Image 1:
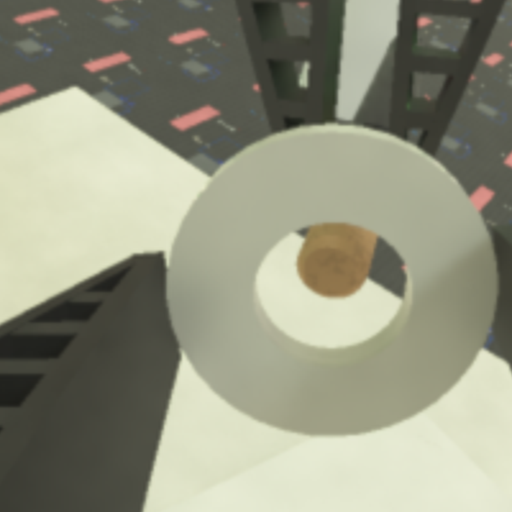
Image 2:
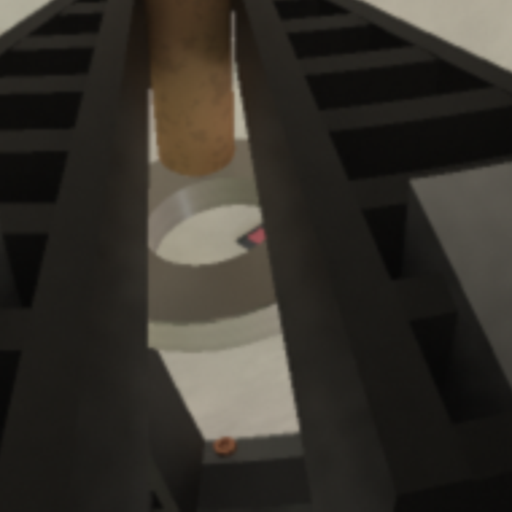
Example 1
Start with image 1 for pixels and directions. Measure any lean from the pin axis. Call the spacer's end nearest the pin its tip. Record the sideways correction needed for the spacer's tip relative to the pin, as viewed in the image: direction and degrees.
Right, 9°
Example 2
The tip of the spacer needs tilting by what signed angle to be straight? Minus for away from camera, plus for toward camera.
+11°
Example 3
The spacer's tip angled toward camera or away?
away
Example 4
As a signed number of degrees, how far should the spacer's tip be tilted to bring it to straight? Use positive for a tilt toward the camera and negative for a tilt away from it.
+11°
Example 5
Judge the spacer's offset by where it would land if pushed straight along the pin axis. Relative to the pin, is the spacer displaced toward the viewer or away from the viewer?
Toward the viewer
